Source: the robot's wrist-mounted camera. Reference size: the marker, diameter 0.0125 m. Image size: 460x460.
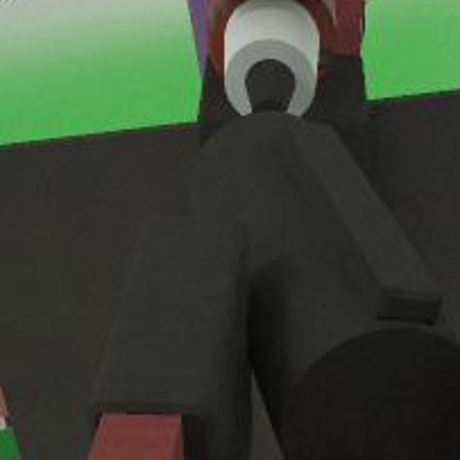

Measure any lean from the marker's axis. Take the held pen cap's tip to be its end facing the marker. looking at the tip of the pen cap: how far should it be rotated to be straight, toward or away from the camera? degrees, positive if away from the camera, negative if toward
-6°
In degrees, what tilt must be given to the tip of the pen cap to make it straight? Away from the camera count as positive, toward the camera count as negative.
-6°
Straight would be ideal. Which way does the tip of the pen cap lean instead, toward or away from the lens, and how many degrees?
Away from the lens, 6°
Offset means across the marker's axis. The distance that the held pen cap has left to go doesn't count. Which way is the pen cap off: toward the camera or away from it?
Toward the camera, 3 mm.
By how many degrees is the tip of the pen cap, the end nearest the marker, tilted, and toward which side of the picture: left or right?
11° to the left
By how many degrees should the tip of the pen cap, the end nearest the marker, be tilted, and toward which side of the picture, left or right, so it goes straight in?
11° to the right
